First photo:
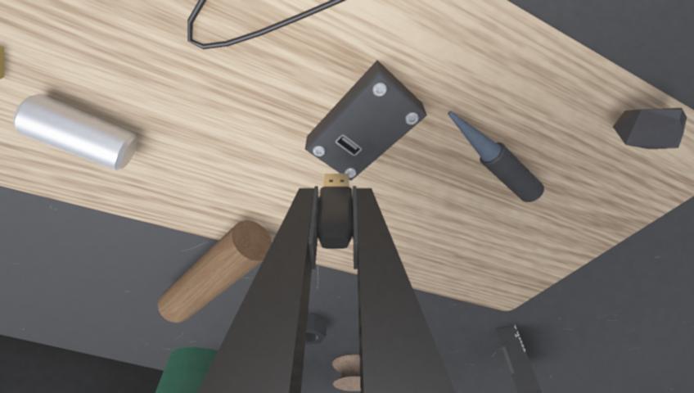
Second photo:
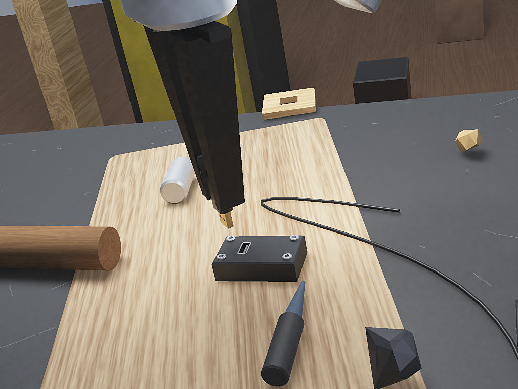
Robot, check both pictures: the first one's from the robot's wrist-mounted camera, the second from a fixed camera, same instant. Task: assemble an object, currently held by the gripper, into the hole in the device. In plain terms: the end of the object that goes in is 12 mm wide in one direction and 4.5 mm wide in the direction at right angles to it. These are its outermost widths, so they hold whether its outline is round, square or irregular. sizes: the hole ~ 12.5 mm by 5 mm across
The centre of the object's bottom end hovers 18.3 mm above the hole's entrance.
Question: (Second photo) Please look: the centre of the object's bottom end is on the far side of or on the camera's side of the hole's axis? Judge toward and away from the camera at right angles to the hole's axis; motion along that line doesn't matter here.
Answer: Far side
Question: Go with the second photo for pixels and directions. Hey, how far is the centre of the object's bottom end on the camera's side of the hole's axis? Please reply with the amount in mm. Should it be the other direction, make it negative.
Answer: -3.6
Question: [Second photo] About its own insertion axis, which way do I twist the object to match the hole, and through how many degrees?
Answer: Clockwise, through 41 degrees.
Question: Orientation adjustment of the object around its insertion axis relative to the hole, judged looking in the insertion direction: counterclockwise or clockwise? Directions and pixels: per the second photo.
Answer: clockwise
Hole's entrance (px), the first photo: [348, 145]
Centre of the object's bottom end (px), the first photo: [336, 176]
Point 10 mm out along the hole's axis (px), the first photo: [348, 156]
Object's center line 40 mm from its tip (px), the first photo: [334, 240]
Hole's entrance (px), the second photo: [244, 247]
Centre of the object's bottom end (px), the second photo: [227, 224]
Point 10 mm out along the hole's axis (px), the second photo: [241, 235]
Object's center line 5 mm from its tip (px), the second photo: [225, 217]
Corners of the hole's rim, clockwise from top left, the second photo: [243, 242], [250, 242], [245, 253], [238, 253]
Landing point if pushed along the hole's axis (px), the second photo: [232, 247]
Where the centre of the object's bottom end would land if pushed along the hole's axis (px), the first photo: [337, 155]
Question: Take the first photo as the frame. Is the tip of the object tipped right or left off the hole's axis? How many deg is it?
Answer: 0°
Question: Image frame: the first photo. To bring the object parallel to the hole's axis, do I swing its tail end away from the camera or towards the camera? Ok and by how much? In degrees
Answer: 0°
